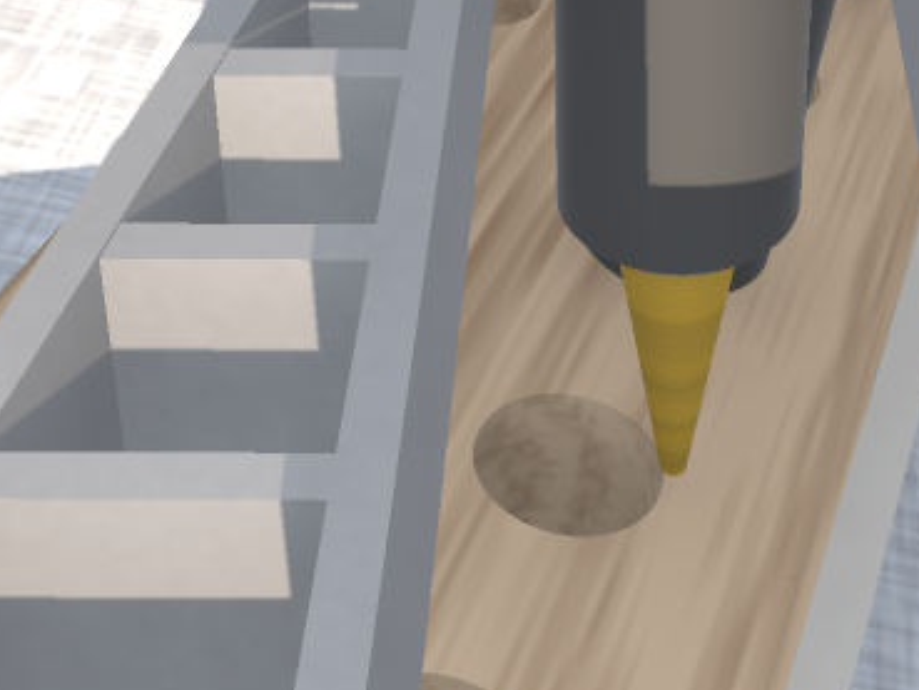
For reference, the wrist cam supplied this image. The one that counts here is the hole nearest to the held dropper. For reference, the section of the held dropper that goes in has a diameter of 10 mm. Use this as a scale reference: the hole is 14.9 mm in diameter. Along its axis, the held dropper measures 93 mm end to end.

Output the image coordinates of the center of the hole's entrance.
(568, 462)
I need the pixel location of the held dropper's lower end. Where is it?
(673, 466)
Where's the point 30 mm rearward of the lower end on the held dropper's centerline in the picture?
(679, 147)
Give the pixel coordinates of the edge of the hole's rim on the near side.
(549, 532)
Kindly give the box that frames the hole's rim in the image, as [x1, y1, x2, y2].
[472, 393, 663, 536]
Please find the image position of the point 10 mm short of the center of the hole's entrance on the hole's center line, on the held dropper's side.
(591, 362)
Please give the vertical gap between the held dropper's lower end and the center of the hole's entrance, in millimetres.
1.4 mm
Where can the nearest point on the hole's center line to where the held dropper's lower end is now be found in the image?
(571, 449)
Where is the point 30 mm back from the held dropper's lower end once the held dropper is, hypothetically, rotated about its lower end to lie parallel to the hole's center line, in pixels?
(753, 149)
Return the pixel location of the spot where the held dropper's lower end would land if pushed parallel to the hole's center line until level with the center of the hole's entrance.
(669, 479)
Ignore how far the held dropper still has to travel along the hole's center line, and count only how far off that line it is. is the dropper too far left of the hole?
no
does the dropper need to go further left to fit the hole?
yes
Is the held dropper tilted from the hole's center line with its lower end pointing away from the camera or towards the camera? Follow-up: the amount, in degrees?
away, 2°
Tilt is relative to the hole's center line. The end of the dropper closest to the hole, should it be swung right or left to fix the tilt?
It should be swung left.
